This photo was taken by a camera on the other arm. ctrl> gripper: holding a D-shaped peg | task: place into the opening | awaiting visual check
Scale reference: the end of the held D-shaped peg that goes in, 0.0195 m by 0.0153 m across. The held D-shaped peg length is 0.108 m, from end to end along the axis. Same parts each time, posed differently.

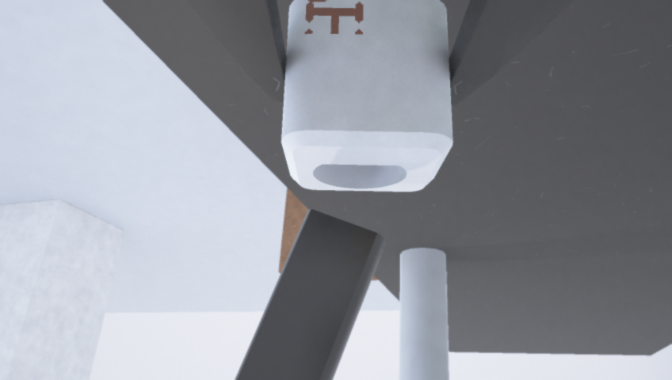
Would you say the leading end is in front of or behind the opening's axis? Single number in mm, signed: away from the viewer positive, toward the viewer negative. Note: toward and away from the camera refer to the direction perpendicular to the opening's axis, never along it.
0.7

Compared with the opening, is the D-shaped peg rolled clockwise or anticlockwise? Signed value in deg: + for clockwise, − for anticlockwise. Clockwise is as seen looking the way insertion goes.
-8

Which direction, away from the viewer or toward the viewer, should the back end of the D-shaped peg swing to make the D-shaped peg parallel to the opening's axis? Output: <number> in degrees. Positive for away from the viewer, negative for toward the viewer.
-1

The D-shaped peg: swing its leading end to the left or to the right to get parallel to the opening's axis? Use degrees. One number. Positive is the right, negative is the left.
-21

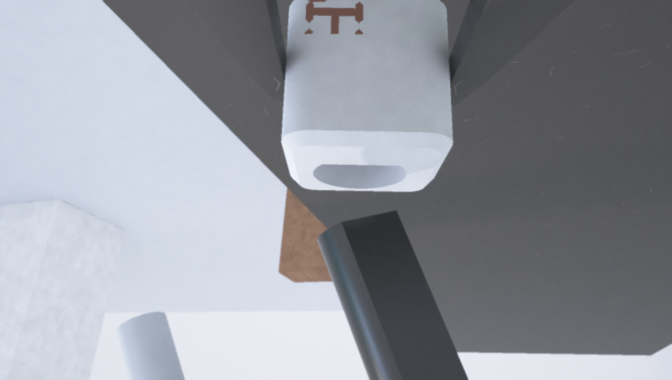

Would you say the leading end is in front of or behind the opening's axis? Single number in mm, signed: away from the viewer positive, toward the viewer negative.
-0.5

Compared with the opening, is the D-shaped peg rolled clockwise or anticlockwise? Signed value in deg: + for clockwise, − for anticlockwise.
31

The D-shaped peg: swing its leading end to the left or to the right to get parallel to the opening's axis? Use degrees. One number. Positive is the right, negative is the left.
22

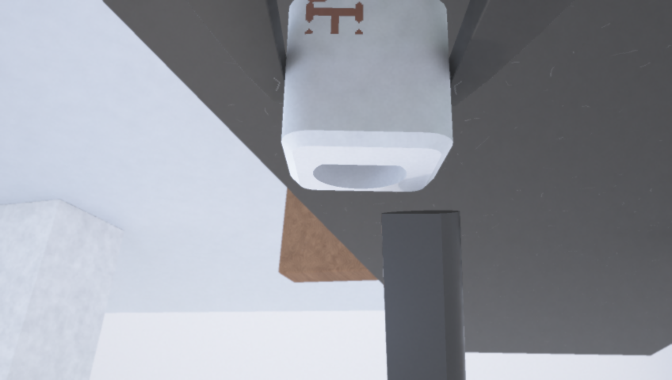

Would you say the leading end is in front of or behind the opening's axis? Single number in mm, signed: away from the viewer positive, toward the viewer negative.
10.7

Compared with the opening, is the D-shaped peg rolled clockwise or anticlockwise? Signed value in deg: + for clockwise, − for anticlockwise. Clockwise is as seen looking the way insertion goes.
-35

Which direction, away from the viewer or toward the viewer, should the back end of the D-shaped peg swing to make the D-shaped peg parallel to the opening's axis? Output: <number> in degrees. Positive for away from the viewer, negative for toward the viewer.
-17

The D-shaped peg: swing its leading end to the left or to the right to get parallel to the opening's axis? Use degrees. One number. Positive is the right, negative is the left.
2

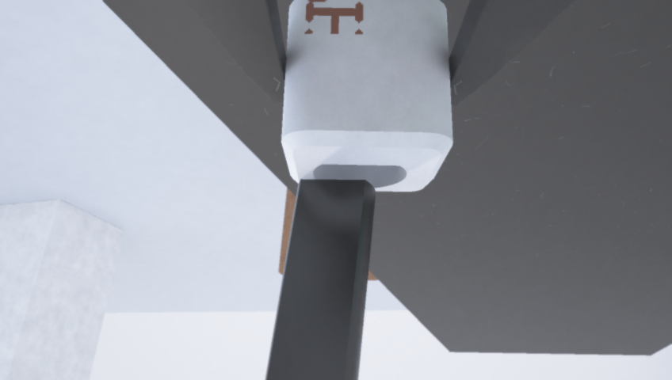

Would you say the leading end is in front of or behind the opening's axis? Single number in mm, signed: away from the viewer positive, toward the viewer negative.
7.3

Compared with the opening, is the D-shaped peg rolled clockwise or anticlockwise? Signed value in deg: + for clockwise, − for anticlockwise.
-12

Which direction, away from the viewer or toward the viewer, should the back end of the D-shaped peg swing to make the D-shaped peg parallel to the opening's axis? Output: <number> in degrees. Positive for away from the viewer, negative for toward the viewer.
10

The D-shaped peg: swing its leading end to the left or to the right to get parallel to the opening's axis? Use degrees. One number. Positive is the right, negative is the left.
-5

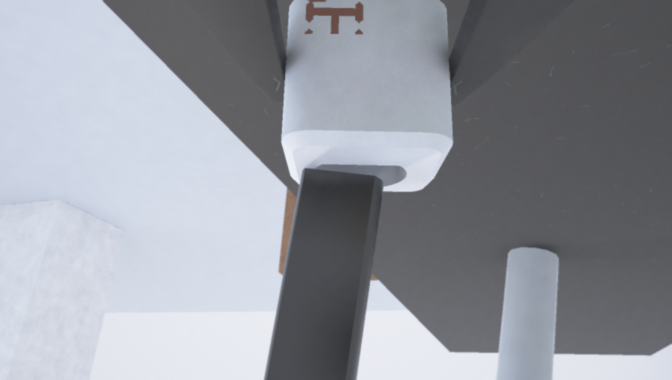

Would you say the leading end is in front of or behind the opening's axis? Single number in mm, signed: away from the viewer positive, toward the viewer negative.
-1.0

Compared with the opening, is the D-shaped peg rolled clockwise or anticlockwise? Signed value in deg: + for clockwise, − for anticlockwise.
-7

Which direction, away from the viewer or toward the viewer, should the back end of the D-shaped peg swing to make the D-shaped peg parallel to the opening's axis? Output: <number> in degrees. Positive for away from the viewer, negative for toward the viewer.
-2

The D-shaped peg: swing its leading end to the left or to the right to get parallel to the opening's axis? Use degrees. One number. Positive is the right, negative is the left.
-8

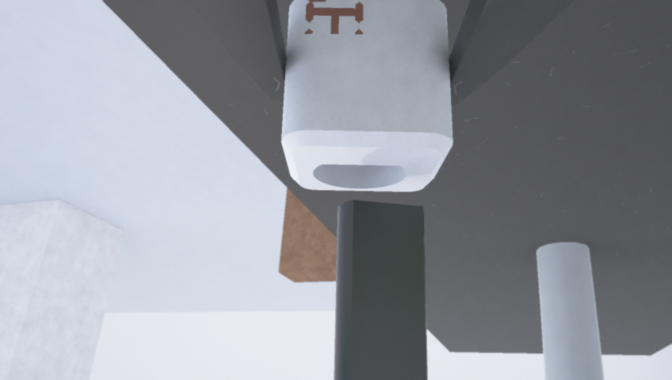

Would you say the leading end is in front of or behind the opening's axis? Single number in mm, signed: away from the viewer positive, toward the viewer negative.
-1.7

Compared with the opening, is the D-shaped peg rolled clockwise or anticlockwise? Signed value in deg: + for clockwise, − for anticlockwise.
14

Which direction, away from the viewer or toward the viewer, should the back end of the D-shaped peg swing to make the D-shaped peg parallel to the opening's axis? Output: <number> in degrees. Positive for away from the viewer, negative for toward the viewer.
0

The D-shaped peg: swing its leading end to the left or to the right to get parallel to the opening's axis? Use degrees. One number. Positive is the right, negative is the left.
0

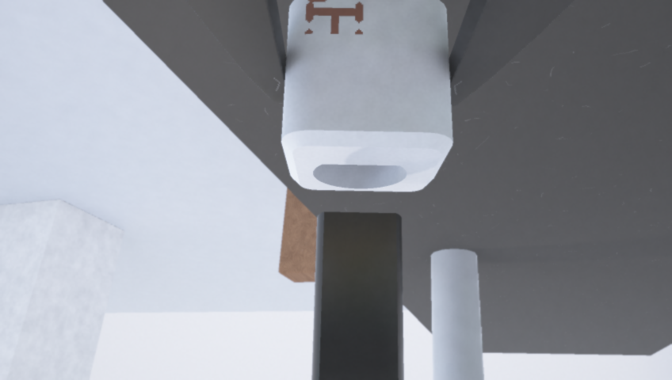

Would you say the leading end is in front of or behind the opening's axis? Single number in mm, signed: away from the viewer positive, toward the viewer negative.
0.0

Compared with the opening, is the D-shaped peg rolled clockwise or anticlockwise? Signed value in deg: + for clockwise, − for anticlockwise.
0

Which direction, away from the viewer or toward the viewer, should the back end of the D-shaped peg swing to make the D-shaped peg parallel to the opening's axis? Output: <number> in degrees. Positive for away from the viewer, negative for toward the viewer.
0

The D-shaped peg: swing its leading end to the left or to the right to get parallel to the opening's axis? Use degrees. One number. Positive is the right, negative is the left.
0

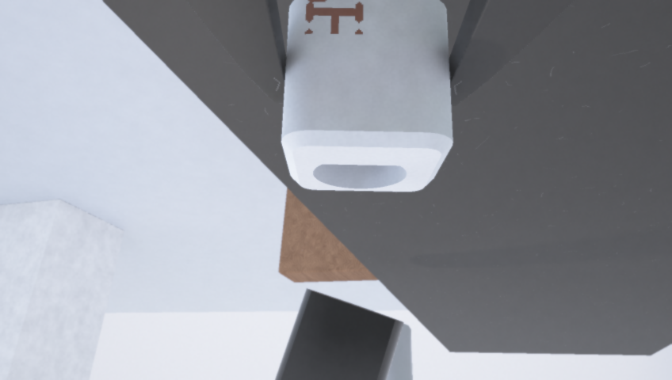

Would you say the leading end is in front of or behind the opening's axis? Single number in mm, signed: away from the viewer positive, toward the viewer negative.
-15.5

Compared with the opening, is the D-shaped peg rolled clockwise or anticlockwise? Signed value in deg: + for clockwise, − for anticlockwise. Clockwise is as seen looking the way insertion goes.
-5

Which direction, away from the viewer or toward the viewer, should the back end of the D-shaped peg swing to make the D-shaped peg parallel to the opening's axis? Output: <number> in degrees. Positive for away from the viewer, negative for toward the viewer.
-5

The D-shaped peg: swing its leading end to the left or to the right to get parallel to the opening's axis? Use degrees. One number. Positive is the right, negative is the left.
-18
